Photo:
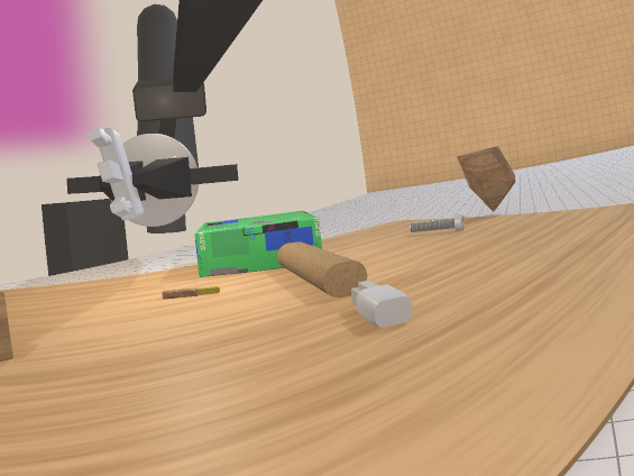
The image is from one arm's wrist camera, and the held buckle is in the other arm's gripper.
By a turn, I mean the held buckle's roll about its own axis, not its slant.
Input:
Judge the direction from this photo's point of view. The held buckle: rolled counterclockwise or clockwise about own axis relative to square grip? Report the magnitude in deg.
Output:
13.4° counterclockwise

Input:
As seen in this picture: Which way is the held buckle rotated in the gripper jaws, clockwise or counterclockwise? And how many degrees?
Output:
13.4° counterclockwise

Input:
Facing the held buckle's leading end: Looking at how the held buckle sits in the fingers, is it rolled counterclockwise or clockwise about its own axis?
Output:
counterclockwise

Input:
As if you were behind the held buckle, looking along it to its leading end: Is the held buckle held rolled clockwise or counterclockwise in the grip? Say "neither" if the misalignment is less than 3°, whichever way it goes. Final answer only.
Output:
clockwise
